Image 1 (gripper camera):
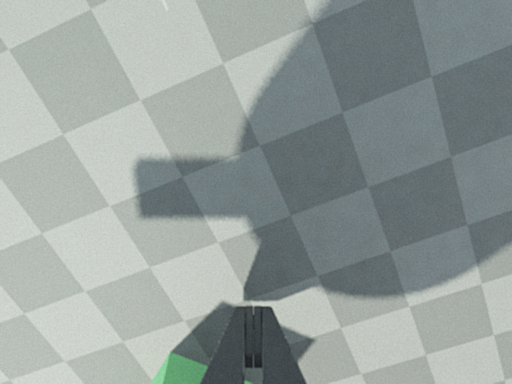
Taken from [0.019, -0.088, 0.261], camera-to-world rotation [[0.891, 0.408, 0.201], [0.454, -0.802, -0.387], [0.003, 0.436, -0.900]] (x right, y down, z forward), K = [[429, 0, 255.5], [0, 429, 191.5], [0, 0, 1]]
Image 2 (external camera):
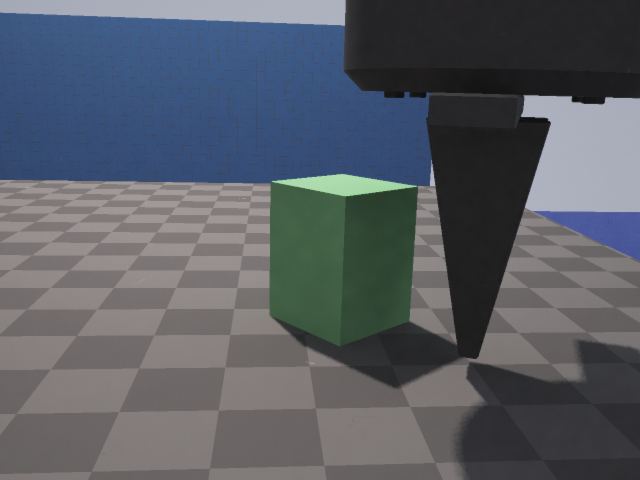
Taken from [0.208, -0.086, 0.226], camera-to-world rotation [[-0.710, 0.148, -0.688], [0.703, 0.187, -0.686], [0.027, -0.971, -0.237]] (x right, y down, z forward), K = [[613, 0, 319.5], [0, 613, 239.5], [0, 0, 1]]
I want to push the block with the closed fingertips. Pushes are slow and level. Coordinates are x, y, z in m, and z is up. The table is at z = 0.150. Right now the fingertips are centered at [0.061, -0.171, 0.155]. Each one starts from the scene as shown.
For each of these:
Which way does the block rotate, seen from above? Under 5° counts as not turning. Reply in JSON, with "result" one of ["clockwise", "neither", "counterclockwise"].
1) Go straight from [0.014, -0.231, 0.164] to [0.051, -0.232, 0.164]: {"result": "counterclockwise"}
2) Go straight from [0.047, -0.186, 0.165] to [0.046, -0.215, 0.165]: {"result": "counterclockwise"}
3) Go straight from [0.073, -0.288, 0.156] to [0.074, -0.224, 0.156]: {"result": "counterclockwise"}
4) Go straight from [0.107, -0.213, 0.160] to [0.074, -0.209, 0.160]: {"result": "counterclockwise"}
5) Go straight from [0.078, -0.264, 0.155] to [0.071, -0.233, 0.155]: {"result": "counterclockwise"}
